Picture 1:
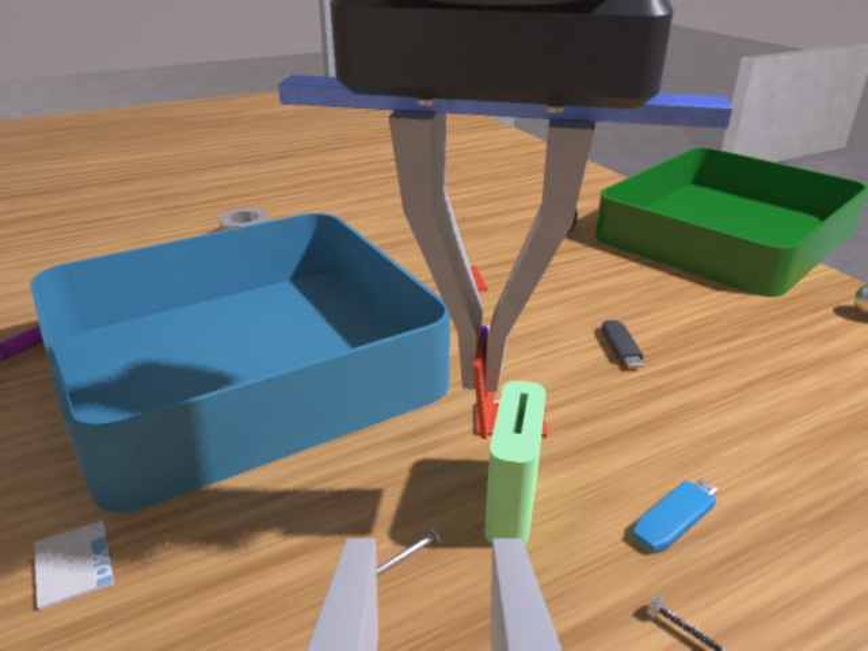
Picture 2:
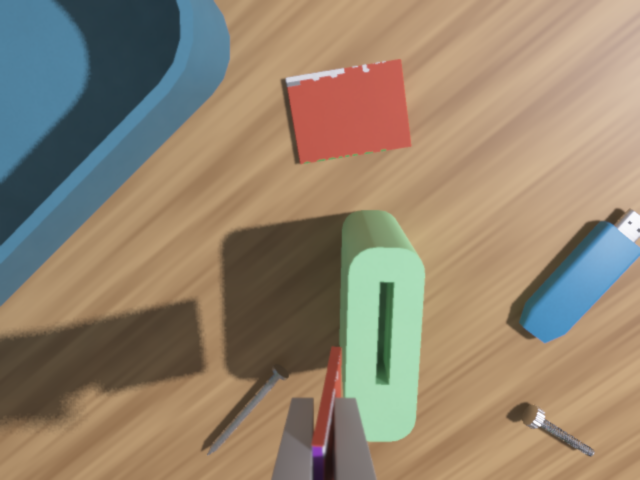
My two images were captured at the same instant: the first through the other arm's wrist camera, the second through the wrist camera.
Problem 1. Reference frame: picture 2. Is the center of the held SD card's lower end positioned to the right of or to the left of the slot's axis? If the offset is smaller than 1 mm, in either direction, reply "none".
Left
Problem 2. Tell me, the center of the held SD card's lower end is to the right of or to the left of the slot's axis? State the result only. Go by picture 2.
Left
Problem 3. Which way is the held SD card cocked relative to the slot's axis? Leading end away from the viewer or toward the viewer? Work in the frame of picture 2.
Toward
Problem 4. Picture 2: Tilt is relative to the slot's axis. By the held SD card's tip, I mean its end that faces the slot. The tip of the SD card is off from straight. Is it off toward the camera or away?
toward
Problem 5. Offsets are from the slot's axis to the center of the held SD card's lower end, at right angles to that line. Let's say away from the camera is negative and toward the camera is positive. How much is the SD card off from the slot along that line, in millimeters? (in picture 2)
-10.2 mm
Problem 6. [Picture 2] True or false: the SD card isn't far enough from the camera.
False
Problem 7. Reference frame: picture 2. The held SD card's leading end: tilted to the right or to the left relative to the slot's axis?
Right
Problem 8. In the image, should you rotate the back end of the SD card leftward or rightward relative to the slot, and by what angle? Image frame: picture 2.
Rightward, 7°
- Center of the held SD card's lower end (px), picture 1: (488, 416)
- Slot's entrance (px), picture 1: (520, 412)
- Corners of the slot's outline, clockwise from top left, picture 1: (520, 392), (528, 393), (521, 434), (512, 433)
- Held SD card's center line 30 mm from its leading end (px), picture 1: (481, 349)
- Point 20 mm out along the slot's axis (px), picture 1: (524, 368)
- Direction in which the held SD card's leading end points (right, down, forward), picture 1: [0.12, 0.83, 0.55]
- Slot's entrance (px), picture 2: (384, 334)
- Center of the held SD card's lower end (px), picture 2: (336, 394)
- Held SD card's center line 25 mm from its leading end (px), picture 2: (323, 476)
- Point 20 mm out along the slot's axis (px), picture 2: (396, 378)
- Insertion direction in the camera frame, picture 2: [0.00, -0.24, 0.97]
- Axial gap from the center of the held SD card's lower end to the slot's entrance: 5.5 mm
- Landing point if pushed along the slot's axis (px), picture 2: (335, 382)
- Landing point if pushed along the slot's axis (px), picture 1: (487, 428)
